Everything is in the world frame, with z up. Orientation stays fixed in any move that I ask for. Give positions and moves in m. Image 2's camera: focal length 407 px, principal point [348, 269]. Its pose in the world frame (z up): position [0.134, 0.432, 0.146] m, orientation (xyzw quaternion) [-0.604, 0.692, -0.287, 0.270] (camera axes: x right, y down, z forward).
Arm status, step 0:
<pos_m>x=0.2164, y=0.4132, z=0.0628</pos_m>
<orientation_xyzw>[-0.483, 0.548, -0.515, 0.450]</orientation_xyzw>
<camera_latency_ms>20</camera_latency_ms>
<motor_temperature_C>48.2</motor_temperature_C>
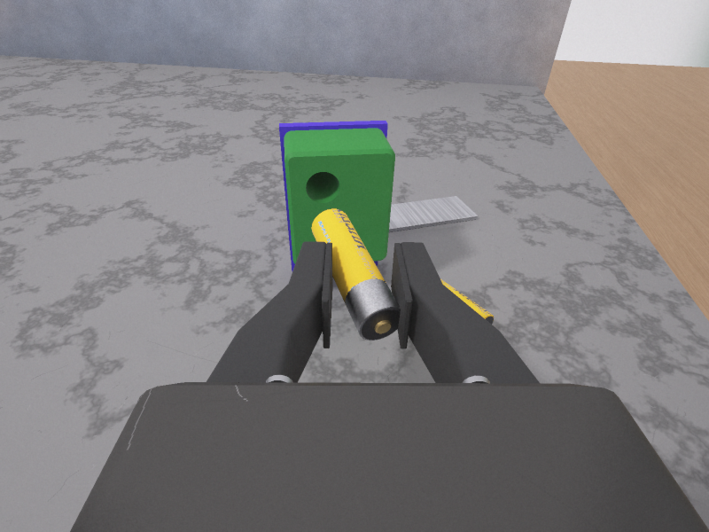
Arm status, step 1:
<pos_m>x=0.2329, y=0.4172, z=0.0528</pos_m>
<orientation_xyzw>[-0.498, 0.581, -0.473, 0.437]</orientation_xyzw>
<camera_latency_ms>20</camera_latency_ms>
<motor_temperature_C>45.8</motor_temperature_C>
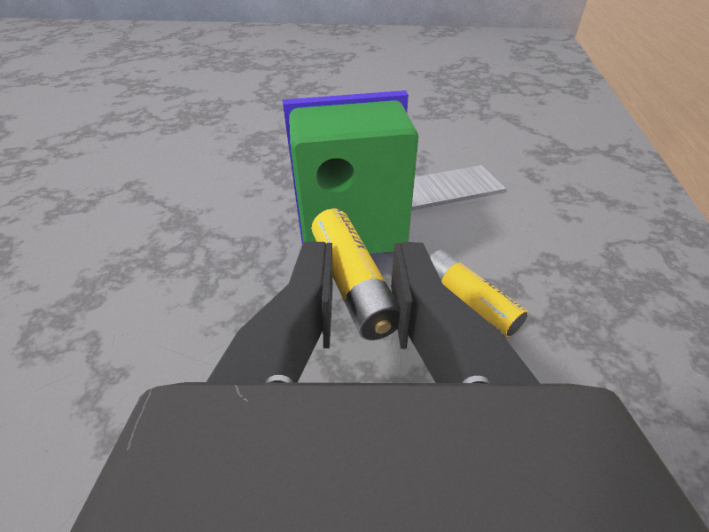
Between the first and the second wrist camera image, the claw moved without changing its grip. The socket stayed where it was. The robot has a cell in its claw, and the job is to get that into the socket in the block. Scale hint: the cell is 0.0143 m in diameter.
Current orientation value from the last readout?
[-0.498, 0.581, -0.473, 0.437]
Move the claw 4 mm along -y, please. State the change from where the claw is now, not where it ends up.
x=0.0000, y=-0.0040, z=0.0000
